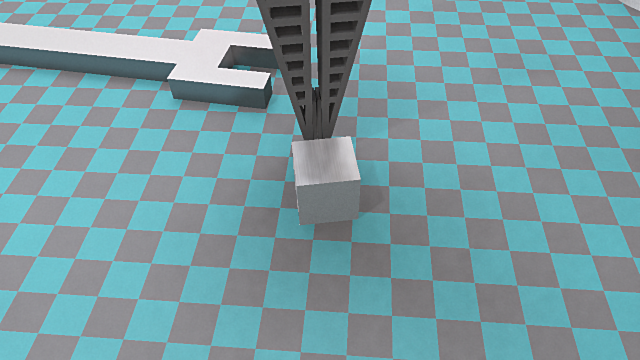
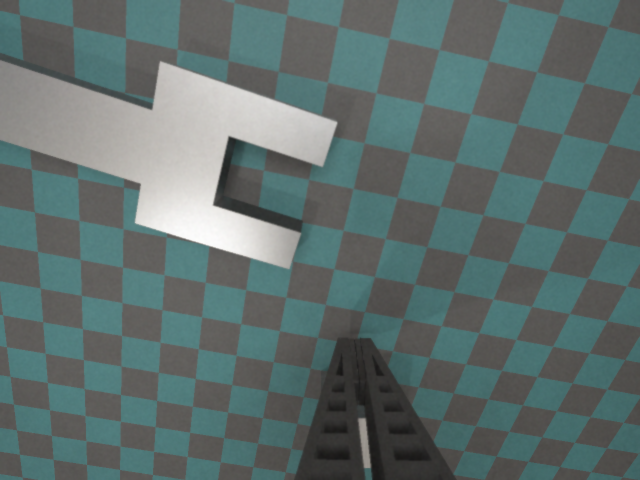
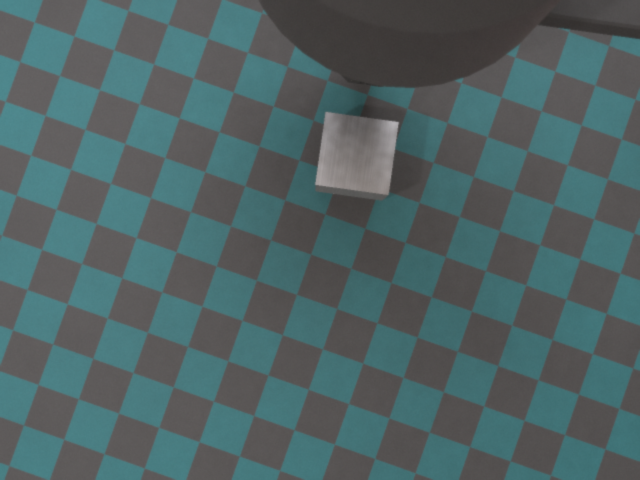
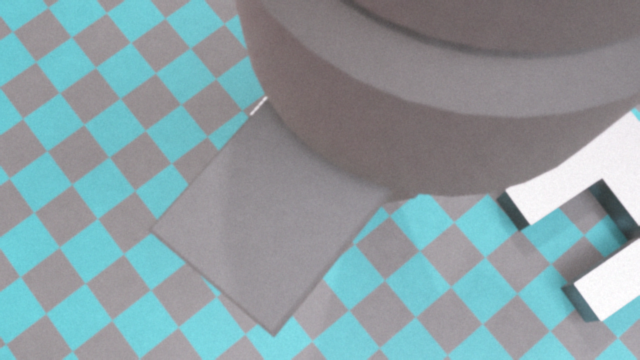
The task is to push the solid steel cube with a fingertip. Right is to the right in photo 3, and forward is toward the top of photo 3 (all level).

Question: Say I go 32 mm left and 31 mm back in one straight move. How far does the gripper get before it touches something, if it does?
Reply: About 15 mm
